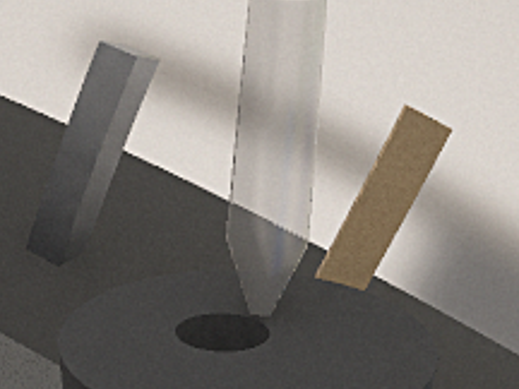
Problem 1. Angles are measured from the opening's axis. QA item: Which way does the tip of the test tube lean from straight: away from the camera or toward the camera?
The tip leans 18° toward the camera.
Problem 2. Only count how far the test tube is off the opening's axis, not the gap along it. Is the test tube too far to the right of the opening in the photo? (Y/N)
Y
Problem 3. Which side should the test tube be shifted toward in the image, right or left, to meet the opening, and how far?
Left, 6 mm
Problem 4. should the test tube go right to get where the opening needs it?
no
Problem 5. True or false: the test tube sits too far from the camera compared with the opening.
True
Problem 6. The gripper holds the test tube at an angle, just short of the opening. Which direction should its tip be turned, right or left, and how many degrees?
Right, 3 degrees
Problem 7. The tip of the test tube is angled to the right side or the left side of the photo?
It is angled to the left side.
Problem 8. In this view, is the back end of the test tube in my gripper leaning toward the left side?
No
